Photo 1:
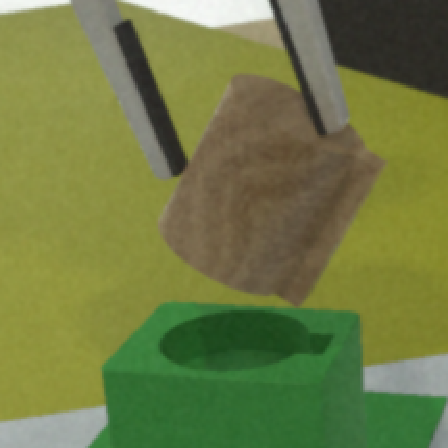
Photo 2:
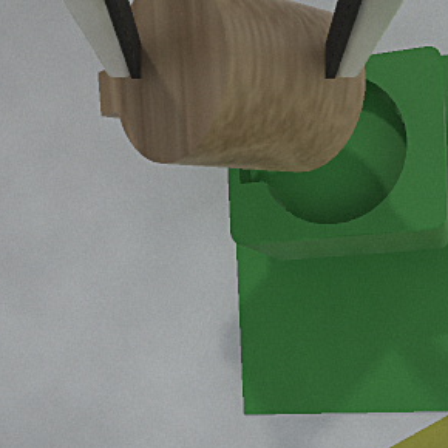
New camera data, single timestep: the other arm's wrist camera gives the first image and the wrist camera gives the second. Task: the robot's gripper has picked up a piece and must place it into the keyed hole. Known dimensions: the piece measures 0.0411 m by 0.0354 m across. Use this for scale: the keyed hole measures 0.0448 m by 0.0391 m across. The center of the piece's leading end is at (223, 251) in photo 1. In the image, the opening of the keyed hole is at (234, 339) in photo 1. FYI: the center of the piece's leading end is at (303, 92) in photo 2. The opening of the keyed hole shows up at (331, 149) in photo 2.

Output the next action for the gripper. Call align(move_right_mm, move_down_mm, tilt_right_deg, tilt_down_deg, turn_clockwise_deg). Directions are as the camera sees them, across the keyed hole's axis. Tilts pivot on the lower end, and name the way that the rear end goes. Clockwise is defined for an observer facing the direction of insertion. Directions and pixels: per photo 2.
align(2.0, 7.1, 31, -5, -2)
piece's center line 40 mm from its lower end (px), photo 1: (298, 113)
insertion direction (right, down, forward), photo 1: [0.07, 0.93, 0.35]
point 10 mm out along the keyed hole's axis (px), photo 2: (324, 140)
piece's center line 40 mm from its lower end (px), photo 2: (165, 70)
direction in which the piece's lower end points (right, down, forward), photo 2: [0.73, -0.13, 0.67]
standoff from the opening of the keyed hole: 26.7 mm
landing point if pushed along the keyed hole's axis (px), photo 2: (323, 122)
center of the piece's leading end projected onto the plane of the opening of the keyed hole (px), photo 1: (231, 350)
